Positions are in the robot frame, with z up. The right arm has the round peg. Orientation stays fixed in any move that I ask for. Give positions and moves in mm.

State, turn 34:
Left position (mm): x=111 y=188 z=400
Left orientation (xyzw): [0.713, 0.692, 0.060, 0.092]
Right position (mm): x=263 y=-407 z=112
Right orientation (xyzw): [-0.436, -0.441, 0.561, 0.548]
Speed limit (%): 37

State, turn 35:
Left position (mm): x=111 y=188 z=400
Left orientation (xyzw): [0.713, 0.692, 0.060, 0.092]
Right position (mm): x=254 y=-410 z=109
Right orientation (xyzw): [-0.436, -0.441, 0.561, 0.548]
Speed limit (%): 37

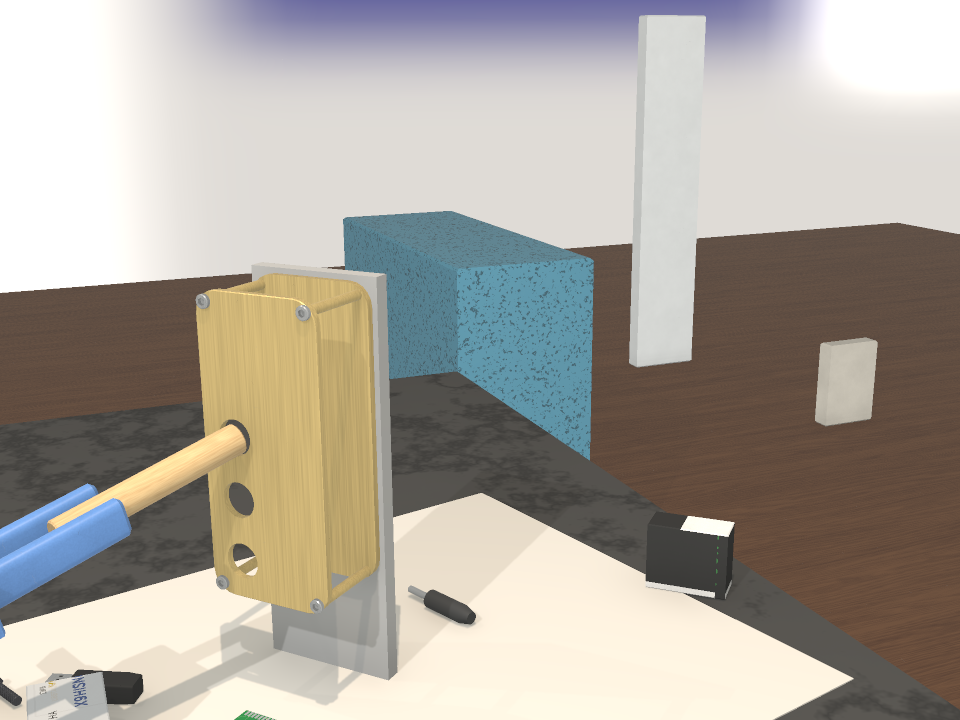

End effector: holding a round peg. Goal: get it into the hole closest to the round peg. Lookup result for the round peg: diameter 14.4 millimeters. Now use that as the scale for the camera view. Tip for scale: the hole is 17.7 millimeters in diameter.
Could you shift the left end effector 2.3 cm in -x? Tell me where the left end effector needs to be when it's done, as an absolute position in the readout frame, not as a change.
x=88 y=188 z=400
